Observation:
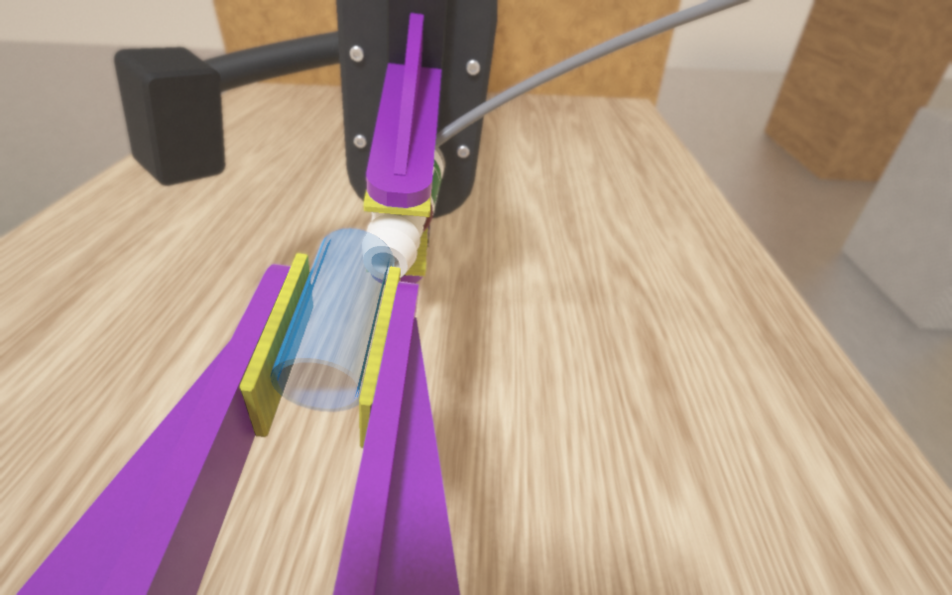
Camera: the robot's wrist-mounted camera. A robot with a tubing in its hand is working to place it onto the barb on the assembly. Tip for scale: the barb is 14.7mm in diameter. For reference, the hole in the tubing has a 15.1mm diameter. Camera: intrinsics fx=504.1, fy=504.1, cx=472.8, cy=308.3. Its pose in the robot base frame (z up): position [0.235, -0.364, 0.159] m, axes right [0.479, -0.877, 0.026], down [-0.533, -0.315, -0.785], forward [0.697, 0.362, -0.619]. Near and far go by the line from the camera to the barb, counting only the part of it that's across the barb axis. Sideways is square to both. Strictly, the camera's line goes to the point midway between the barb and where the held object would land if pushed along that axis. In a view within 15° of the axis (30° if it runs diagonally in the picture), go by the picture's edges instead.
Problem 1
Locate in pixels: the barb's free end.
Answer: [385, 263]

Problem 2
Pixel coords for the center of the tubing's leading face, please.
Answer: [357, 257]

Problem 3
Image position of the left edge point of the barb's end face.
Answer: [363, 255]

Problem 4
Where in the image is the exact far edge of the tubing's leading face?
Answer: [349, 281]

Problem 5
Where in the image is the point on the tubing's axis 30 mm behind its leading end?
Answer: [327, 357]

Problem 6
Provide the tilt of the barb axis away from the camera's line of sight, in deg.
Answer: 41.7°

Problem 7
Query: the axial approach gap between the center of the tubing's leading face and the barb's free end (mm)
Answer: 7.0 mm

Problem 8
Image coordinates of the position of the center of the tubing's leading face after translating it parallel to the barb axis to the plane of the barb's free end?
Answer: [364, 239]

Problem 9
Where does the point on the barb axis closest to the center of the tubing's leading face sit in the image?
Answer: [379, 281]

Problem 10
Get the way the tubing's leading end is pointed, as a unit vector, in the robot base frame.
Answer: [0.89, 0.44, 0.15]

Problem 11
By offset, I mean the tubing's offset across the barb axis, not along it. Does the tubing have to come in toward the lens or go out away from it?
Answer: out

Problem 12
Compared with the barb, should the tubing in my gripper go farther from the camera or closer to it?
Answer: It should go farther from the camera.

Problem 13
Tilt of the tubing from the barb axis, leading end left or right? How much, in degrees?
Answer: left, 2.6°

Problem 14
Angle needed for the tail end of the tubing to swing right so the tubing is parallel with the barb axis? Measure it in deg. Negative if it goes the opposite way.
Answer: -2.6

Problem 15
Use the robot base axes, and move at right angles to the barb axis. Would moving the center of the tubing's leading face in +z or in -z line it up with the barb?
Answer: -z

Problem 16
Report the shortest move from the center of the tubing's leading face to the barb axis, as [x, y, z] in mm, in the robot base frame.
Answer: [2.6, -3.8, -7.3]

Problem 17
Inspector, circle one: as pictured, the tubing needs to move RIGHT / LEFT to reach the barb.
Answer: Right

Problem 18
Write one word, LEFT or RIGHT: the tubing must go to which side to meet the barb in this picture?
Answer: RIGHT

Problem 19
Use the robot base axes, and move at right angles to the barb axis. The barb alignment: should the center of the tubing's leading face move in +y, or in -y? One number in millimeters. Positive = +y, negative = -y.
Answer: -3.8

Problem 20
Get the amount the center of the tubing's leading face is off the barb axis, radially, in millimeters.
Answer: 8.6 mm
